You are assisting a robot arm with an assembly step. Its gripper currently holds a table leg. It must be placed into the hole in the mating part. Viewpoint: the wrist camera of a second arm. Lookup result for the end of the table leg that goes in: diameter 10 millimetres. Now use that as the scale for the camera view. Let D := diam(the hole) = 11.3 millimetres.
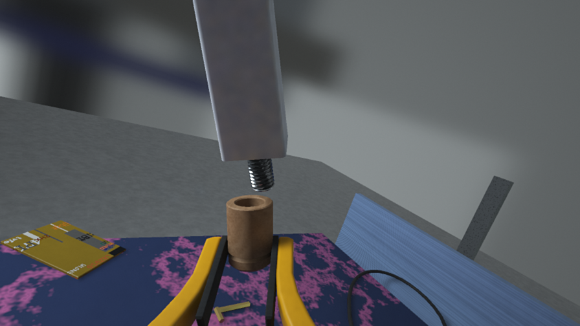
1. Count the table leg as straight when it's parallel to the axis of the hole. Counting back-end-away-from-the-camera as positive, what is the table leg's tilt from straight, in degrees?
-15 degrees
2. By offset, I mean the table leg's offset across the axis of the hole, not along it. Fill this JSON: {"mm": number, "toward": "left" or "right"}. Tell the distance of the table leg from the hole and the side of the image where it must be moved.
{"mm": 5.4, "toward": "left"}
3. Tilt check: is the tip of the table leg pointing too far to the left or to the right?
right
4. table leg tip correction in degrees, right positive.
-7
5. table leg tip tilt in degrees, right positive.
7
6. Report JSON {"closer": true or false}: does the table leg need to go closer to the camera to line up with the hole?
{"closer": true}
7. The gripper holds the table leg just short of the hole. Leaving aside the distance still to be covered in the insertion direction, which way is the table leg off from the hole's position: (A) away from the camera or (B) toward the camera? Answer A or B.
A
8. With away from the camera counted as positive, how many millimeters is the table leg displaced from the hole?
9.3 mm
